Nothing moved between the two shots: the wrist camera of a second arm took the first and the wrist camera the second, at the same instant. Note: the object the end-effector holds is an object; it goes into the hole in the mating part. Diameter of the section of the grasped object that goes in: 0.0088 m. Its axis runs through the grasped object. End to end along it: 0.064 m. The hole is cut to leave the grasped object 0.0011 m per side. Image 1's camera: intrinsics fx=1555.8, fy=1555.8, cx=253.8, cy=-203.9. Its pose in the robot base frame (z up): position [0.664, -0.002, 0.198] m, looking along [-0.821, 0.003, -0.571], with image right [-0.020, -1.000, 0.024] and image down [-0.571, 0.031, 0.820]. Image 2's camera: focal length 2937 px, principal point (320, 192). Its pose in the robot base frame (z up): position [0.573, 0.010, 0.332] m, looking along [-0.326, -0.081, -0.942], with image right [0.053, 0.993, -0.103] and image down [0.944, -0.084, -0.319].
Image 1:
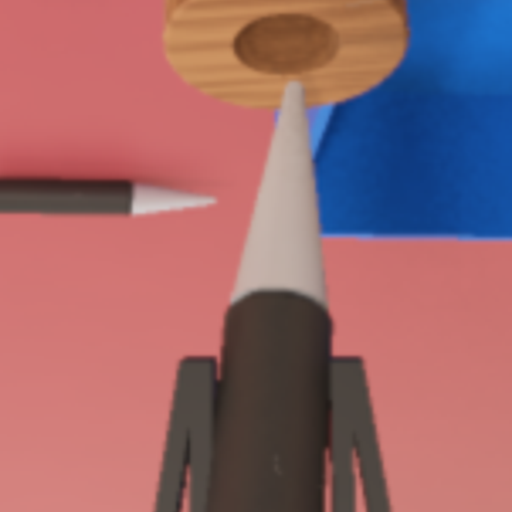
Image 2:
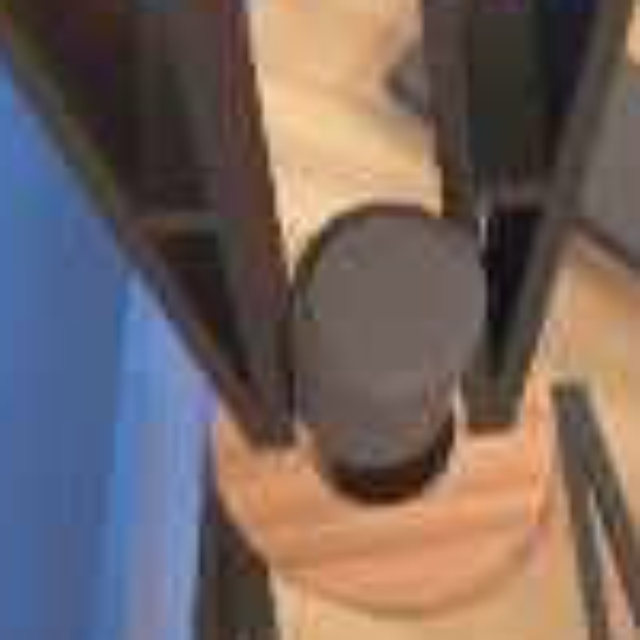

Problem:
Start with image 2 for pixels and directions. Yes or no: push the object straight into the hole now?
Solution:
No. Tilt the object's tail end 6° left, pivoting on its tip. Then slide it straight in.
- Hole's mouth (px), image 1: (286, 45)
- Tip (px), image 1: (295, 86)
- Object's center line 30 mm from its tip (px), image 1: (274, 386)
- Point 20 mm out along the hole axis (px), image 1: (294, 226)
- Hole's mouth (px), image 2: (379, 430)
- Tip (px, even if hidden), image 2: (364, 427)
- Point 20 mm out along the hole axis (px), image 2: (356, 401)
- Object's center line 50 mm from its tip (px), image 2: (382, 333)
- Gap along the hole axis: 5.1 mm
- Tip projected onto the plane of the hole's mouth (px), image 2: (370, 434)
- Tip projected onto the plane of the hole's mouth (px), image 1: (293, 43)
